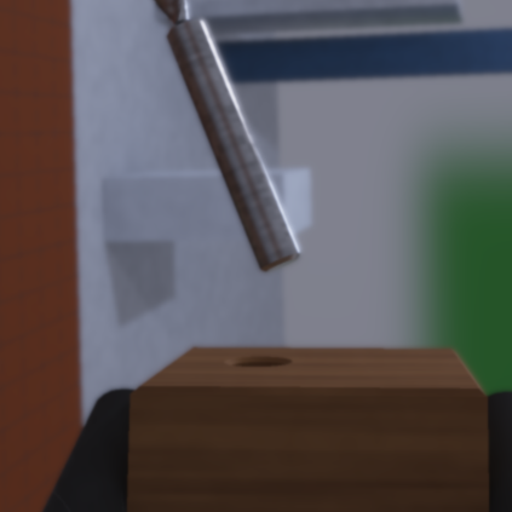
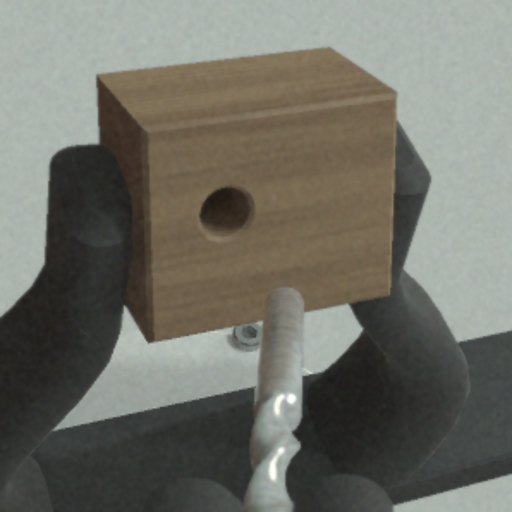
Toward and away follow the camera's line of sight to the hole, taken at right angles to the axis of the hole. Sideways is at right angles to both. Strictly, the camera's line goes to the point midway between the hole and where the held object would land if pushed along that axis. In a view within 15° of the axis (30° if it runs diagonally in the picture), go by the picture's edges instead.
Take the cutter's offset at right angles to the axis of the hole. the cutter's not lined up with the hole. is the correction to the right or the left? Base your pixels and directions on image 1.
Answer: to the left
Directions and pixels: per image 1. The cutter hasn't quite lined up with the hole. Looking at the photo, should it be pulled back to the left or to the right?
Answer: It should be pulled back to the left.
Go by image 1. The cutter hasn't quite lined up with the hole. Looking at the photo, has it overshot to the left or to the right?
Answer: It has overshot to the right.
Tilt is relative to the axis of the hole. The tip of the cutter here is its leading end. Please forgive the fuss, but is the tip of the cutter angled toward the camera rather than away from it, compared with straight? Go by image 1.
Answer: Yes
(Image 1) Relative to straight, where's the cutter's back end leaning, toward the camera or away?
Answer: It's leaning away from the camera.
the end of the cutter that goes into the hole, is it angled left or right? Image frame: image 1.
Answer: right
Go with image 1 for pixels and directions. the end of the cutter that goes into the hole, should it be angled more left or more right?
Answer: left
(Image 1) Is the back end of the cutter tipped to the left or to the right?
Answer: left
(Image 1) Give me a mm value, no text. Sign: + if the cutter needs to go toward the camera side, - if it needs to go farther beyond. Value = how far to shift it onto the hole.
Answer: -6.3
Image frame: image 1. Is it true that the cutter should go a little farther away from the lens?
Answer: Yes
